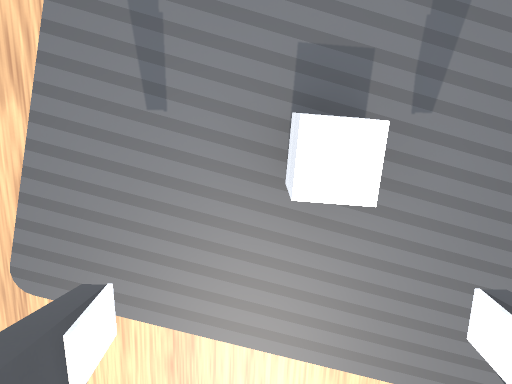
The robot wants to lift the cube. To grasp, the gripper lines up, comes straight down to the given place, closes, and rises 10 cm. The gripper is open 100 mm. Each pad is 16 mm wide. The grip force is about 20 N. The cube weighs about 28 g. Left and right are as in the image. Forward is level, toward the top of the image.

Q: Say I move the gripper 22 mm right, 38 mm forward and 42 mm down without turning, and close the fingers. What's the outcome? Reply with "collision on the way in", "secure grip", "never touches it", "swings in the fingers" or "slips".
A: secure grip

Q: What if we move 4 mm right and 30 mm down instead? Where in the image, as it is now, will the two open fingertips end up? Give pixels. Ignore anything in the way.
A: (157, 264) and (433, 267)
